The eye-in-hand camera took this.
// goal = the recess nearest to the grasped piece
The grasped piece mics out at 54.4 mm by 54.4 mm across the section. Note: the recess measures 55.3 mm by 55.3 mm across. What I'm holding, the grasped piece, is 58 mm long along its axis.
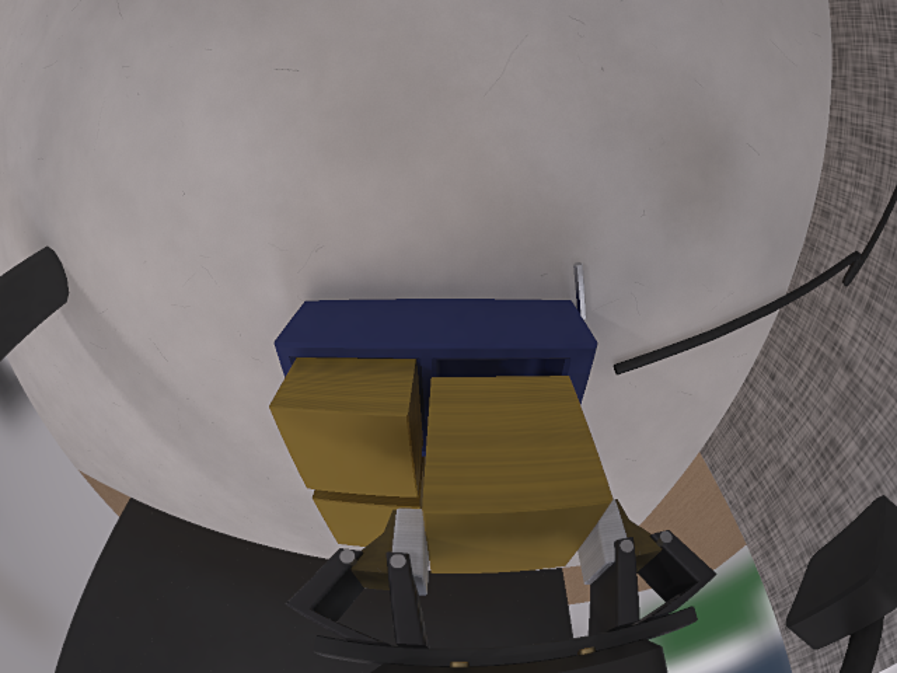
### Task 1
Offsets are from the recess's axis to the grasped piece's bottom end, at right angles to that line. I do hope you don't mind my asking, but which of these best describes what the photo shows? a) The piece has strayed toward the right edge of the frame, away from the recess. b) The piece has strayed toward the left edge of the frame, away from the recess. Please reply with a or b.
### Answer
b
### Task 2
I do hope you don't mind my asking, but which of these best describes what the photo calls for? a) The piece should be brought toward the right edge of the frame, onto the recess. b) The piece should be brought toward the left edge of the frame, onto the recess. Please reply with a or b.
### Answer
a
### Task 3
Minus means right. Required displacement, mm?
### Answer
-1.5 mm
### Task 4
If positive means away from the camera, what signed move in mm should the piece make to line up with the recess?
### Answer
+2.1 mm
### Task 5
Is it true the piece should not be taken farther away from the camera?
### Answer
No
